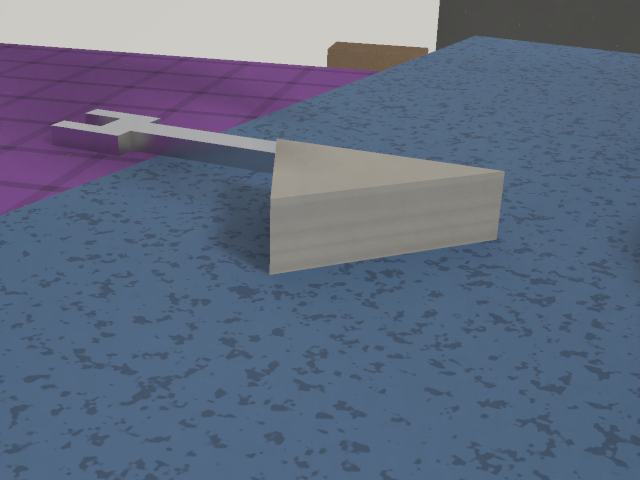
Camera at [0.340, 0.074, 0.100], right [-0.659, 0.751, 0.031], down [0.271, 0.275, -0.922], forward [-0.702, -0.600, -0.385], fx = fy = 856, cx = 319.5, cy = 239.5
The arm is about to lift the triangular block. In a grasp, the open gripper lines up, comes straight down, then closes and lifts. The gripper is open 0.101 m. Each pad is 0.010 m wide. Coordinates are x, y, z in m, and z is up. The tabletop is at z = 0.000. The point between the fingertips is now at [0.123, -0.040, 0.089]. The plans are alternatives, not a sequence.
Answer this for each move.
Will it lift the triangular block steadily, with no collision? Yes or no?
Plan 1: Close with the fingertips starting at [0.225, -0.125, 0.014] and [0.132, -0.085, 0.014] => No
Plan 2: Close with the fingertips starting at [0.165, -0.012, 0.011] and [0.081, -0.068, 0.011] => Yes
